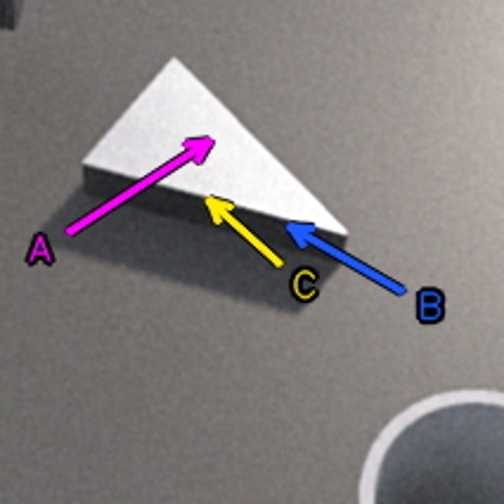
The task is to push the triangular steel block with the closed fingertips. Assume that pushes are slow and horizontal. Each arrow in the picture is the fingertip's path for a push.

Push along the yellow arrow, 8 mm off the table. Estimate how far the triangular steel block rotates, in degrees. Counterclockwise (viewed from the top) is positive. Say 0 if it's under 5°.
11
